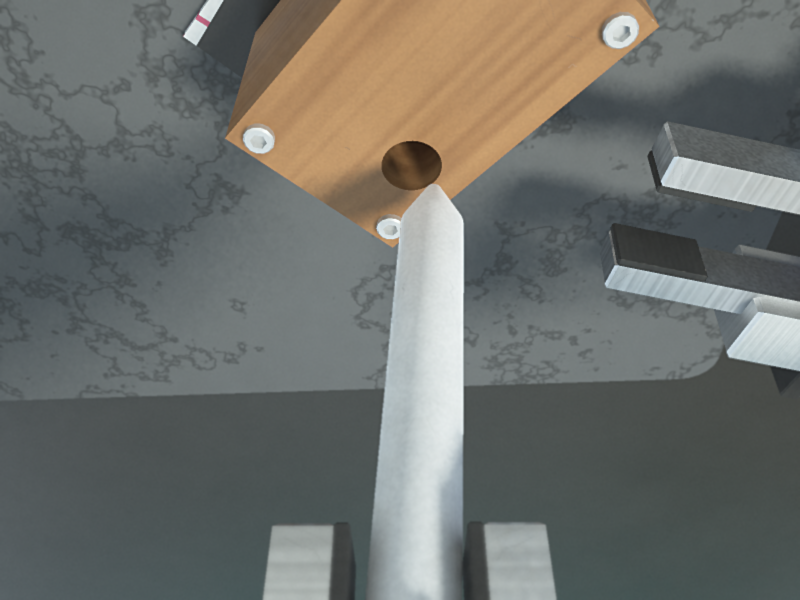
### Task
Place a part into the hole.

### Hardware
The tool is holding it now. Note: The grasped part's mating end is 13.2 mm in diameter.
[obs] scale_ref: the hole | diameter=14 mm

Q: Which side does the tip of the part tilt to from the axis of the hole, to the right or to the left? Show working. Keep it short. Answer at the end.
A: Tip at (433, 189)
50 mm back along its center line: (424, 369)
If it were straight, that would be at (442, 369)
The difference has a component of 17.8 px to the left
At about 5.74 px/mm, that's 17.8 / 5.74 = 3.1 mm
Its back end leans asin(3.1 / 50) = 4° that way, so its tip points to the right
Answer: right
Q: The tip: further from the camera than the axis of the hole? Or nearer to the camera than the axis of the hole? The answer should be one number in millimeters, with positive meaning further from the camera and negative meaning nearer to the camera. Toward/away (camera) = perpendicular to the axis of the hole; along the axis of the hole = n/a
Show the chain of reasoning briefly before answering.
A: Tip at (433, 189), hole at (411, 166)
Gap along the axis ≈ 8.5 mm
Pushed straight in, it lands at (432, 166)
Its miss has a component of 1.1 px further from the camera
Scale that way ≈ 3.55 px/mm
Offset = 1.1 / 3.55 = 0.3 mm
Answer: 0.3
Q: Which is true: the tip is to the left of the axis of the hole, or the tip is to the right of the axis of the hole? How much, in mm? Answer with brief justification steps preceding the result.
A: Tip at (433, 189), hole at (411, 166)
Gap along the axis ≈ 8.5 mm
Pushed straight in, it lands at (432, 166)
Its miss has a component of 20.9 px to the right
Scale that way ≈ 4.35 px/mm
Offset = 20.9 / 4.35 = 4.8 mm
Answer: right, 4.8 mm
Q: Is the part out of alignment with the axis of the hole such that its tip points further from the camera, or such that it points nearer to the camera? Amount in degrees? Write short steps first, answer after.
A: Tip at (433, 189)
50 mm back along its center line: (424, 369)
If it were straight, that would be at (442, 369)
The difference has a component of 0.6 px nearer to the camera
At about 3.49 px/mm, that's 0.6 / 3.49 = 0.2 mm
Its back end leans asin(0.2 / 50) = 0° that way
Answer: 0°
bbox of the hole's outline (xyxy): [381, 140, 441, 190]
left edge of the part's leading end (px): (426, 189)
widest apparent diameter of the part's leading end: 15 px
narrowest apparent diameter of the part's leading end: 12 px
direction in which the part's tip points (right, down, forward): [0.06, -0.73, 0.68]
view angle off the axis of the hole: 37°
